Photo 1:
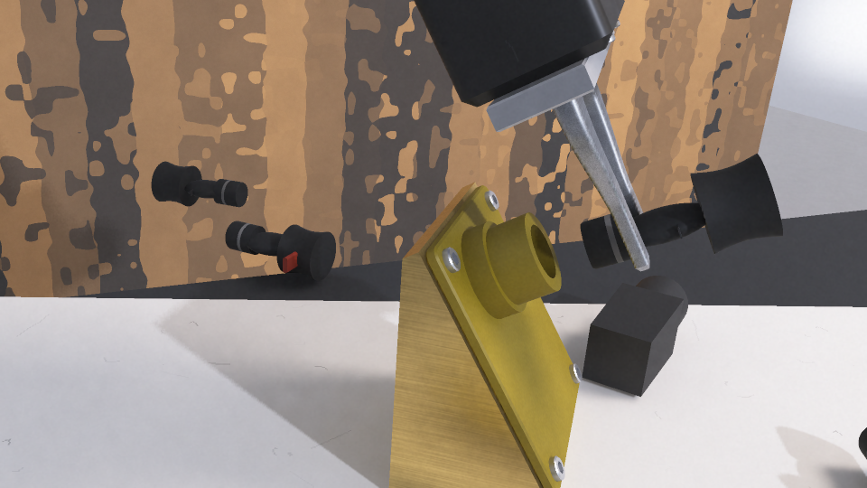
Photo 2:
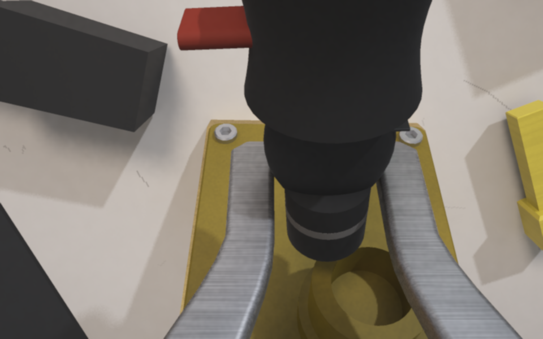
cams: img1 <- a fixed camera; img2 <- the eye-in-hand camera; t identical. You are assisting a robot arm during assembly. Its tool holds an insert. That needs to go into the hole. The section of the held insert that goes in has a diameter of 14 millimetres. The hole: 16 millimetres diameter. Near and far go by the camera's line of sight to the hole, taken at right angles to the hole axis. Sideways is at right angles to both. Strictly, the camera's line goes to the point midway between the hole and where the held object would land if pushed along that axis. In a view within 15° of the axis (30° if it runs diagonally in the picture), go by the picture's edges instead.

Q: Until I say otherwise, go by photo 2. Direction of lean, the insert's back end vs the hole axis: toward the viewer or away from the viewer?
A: Away
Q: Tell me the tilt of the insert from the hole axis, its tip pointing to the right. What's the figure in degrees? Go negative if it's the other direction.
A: 6
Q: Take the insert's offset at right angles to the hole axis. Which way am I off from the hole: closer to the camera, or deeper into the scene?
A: Deeper into the scene.
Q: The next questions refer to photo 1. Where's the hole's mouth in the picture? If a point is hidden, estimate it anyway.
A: (543, 251)
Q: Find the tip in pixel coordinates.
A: (587, 246)
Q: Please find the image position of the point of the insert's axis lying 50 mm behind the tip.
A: (769, 194)
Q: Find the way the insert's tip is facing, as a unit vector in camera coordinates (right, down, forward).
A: [-0.91, 0.27, 0.30]
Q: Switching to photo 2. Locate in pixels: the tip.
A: (325, 230)
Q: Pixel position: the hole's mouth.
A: (372, 284)
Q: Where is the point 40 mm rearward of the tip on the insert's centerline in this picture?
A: (333, 31)
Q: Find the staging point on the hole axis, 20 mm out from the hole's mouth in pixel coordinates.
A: (395, 231)
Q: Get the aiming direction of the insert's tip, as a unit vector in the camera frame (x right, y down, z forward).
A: [0.06, 0.69, 0.72]
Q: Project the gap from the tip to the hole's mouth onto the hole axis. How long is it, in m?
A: 0.0096 m
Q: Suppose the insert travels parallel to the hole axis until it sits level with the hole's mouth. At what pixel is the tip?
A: (320, 255)
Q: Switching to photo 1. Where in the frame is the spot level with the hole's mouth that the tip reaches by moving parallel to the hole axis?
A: (556, 257)
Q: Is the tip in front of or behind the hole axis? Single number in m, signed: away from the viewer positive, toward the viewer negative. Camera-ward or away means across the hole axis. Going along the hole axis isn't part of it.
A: 0.0110
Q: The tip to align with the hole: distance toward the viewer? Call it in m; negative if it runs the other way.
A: 0.0110
